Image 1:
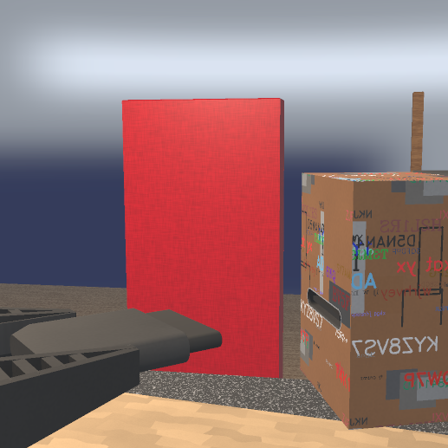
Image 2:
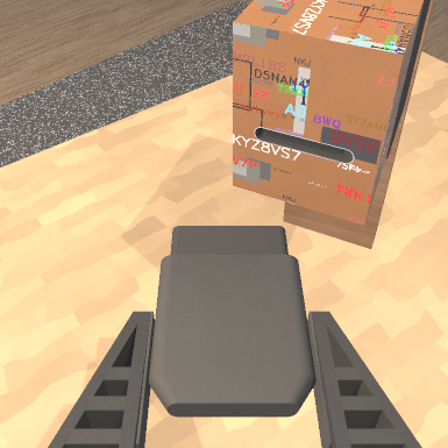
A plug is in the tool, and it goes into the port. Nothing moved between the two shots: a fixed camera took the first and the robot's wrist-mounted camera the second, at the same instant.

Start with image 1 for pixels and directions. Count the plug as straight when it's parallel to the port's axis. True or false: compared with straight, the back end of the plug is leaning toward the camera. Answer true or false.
true

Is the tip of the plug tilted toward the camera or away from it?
away

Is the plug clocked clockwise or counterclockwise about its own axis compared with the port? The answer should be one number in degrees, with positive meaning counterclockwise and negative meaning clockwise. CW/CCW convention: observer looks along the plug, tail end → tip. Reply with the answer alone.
-1

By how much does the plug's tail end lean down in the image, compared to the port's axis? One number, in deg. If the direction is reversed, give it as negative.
6

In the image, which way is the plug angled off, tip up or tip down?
Tip up

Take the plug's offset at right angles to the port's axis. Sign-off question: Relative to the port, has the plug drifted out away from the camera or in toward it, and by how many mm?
Out away from the camera, 10.8 mm

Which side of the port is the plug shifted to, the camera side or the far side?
The far side, 10.8 mm.
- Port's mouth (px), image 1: [323, 307]
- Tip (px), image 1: [193, 327]
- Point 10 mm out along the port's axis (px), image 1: [290, 309]
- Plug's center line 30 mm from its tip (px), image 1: [99, 344]
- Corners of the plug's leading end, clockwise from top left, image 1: [167, 308], [222, 332], [222, 348], [167, 322]
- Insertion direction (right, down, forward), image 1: [0.98, -0.03, 0.19]
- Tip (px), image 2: [228, 230]
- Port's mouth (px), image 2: [302, 145]
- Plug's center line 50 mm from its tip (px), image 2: [232, 408]
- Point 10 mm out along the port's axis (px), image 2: [292, 163]
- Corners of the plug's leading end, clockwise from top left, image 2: [173, 225], [284, 225], [283, 236], [174, 236]
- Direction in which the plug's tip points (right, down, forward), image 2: [0.00, -0.62, 0.79]
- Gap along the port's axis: 37.8 mm
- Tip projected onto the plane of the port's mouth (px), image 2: [274, 152]
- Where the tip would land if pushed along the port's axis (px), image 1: [313, 320]

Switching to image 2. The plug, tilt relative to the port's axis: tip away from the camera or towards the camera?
Away

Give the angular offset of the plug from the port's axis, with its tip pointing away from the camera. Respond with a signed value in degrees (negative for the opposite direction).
8

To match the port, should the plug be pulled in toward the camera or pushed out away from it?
Pulled in

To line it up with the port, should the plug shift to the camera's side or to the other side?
the camera's side
